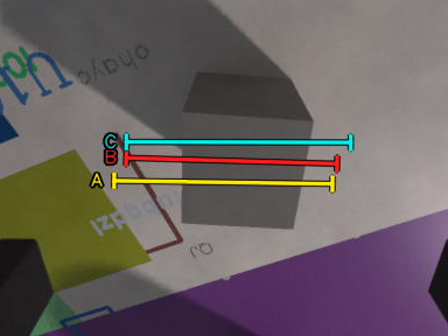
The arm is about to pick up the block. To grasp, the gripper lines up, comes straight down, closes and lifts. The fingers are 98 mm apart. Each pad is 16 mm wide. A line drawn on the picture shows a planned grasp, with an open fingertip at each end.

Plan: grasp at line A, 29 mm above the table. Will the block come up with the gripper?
Yes.
